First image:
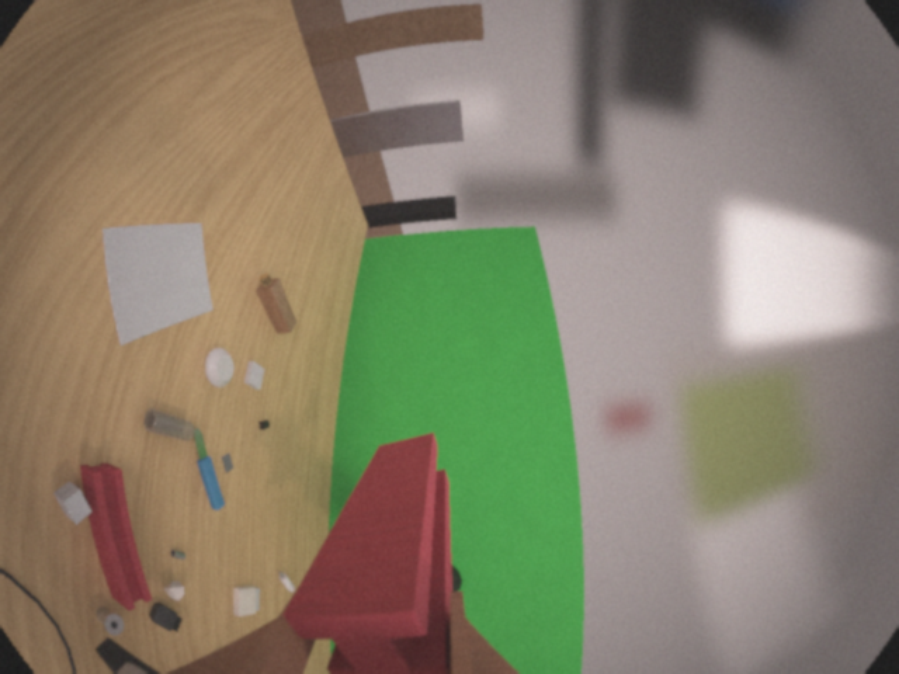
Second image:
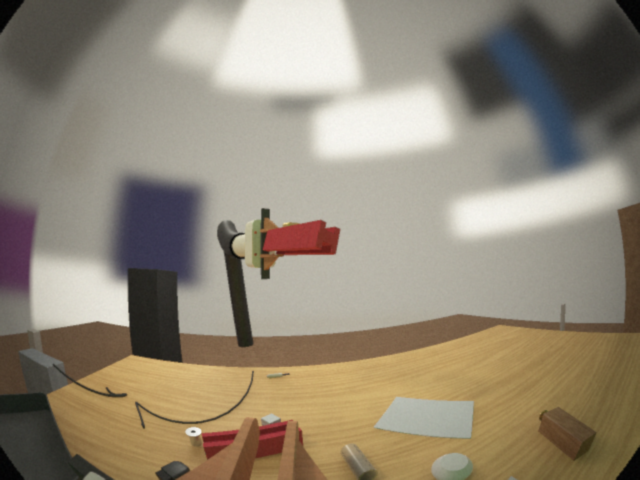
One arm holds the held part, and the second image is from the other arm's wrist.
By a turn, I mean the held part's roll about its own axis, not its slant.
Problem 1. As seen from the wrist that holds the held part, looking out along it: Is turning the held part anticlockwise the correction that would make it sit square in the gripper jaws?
No

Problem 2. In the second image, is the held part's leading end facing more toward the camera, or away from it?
Toward

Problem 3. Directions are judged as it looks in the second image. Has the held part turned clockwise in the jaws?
Yes

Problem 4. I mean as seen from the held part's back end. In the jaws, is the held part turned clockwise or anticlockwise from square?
Anticlockwise
